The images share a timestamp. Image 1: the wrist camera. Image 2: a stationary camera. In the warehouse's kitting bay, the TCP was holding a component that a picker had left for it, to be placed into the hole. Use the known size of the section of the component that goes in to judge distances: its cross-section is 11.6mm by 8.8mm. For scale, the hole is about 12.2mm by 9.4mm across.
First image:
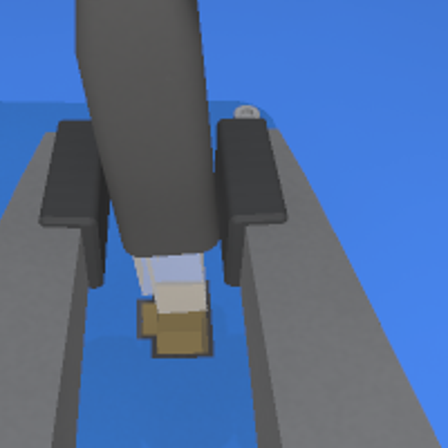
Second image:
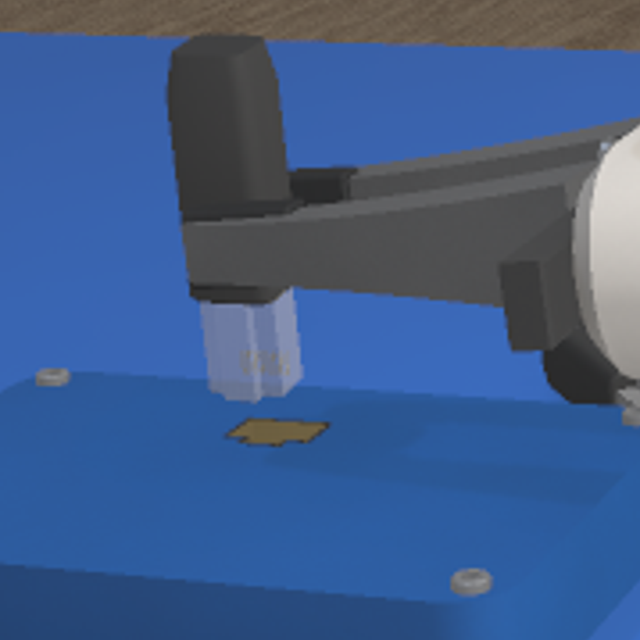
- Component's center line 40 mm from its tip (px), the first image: [145, 62]
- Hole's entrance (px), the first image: [181, 318]
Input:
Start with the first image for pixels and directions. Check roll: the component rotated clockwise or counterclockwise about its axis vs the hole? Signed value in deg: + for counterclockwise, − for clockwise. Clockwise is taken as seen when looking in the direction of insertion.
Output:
0
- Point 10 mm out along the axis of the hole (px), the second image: [273, 363]
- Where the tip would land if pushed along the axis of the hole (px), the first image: [181, 302]
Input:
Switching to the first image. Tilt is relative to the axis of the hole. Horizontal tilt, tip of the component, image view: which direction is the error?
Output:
Right
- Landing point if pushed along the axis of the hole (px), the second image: [259, 428]
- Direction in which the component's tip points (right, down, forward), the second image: [0.08, 0.97, 0.24]
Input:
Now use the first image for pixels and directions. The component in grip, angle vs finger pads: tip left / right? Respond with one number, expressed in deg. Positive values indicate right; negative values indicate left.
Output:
6
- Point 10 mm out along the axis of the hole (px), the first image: [182, 282]
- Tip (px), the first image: [181, 279]
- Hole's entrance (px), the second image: [278, 430]
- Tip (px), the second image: [256, 386]
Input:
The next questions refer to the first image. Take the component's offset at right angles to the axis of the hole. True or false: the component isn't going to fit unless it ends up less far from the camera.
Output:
True
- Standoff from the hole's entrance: 6.3 mm
